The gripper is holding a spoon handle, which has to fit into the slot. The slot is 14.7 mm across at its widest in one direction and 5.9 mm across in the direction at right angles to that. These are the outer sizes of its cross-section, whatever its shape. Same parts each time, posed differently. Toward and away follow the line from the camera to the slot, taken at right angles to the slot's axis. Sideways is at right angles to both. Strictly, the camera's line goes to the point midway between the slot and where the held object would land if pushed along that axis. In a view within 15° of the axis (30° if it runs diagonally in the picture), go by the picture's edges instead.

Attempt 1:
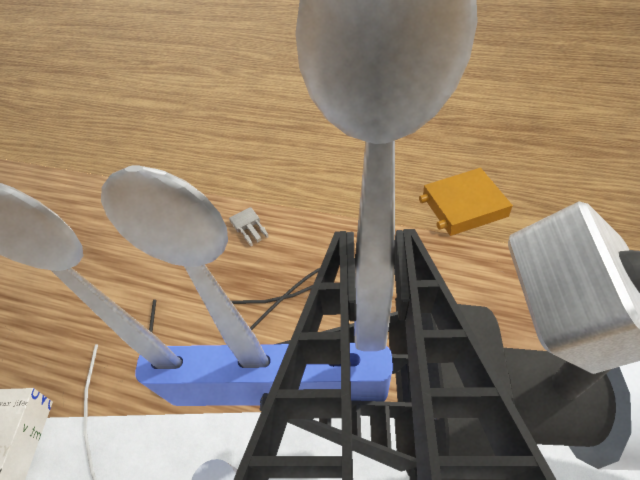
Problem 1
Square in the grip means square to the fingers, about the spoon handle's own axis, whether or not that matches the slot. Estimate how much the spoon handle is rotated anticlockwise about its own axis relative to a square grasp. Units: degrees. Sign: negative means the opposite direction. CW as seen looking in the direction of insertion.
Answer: 0
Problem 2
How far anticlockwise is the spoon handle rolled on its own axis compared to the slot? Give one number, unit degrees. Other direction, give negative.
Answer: 0

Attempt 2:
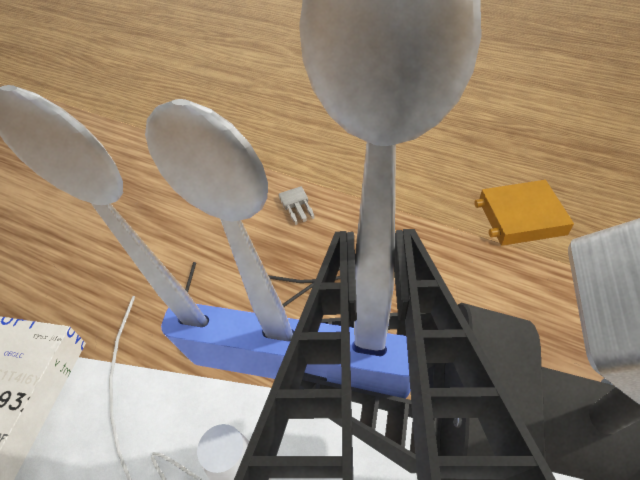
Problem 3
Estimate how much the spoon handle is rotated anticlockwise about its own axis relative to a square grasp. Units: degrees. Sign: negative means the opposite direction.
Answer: -10
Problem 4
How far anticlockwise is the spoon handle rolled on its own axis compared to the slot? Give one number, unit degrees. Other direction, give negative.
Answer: 0

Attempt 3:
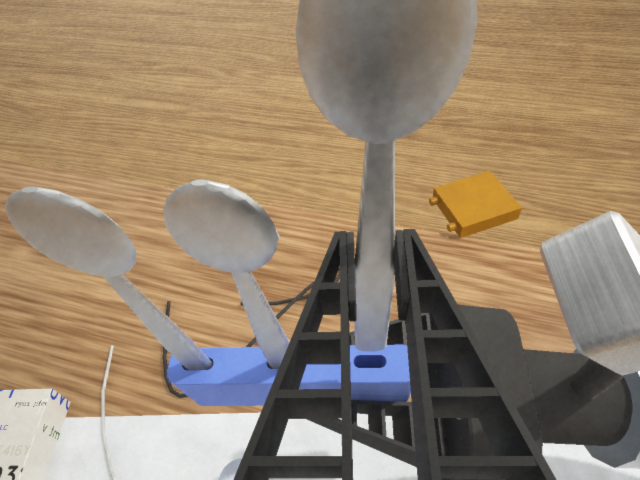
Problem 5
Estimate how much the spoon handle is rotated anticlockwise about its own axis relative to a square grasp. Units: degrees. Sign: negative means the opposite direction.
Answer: 0
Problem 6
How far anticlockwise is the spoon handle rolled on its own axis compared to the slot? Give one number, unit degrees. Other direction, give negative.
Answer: 0

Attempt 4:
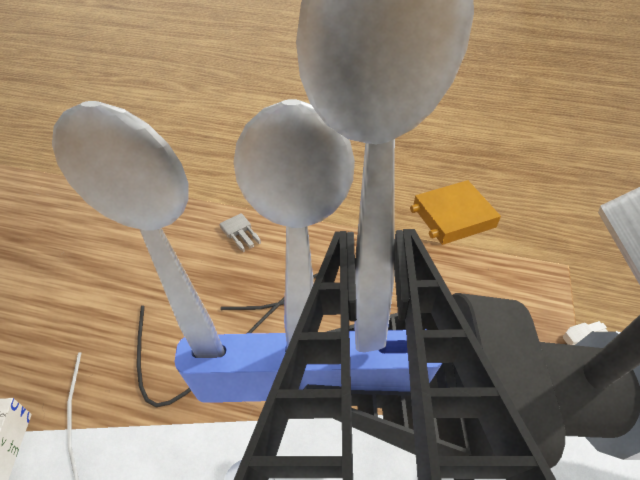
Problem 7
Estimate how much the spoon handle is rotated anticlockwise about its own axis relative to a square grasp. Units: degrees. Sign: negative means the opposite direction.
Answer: 9
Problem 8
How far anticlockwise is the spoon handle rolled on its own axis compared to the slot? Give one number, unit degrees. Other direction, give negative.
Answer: 7

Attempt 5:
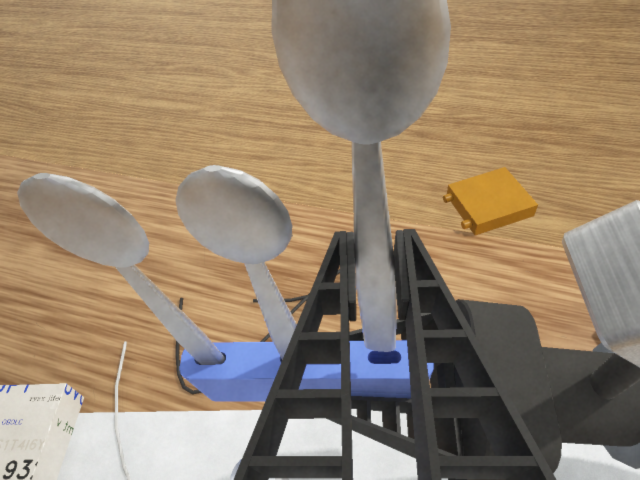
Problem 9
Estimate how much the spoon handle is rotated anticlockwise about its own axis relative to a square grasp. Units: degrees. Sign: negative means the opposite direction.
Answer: -7
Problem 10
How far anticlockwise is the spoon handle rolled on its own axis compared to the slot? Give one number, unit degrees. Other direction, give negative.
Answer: -6
